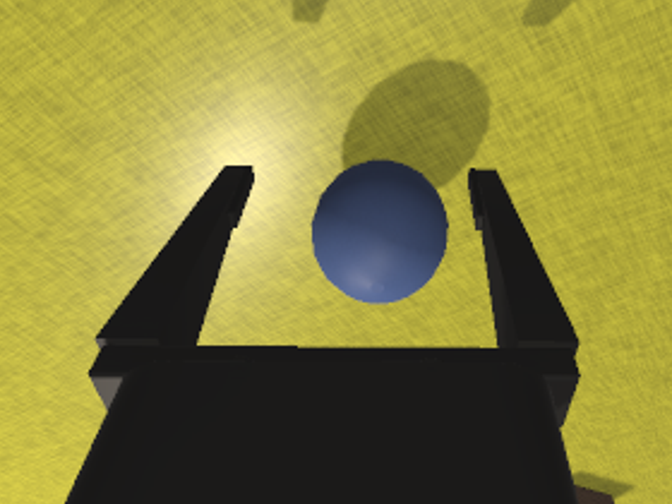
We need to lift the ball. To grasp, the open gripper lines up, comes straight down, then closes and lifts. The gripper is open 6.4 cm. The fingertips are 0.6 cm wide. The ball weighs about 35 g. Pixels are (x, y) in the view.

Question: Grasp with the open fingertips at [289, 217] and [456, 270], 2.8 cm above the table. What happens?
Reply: It's held firmly, and lifts cleanly.
